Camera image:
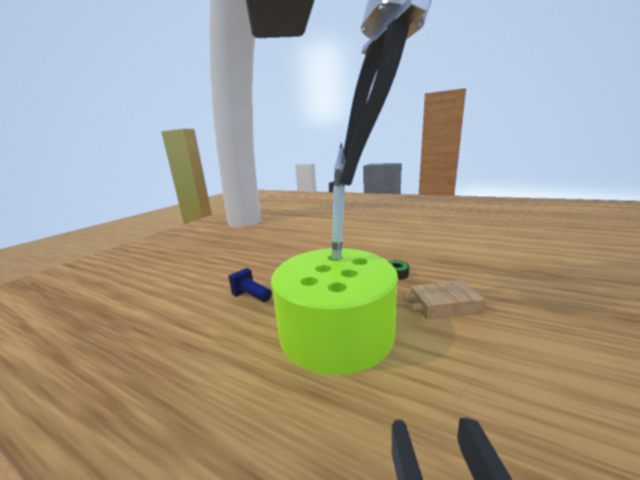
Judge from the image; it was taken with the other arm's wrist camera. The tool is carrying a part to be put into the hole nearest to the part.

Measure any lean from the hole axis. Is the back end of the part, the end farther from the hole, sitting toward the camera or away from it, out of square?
Toward the camera

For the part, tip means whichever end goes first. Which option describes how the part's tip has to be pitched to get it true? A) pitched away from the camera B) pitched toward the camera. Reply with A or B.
B

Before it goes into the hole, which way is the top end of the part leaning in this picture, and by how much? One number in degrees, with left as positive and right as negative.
-4°

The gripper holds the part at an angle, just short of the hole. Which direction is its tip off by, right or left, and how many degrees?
Left, 4 degrees
